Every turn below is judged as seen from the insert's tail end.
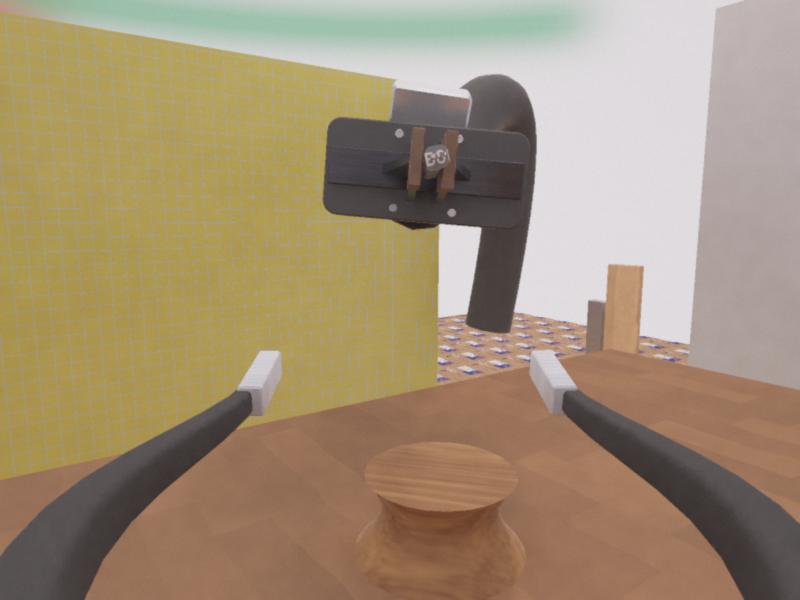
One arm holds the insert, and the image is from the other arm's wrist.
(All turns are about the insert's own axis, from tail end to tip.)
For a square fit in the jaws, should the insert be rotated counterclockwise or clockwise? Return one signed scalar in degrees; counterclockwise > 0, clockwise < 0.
+17.3
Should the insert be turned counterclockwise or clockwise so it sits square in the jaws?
Counterclockwise
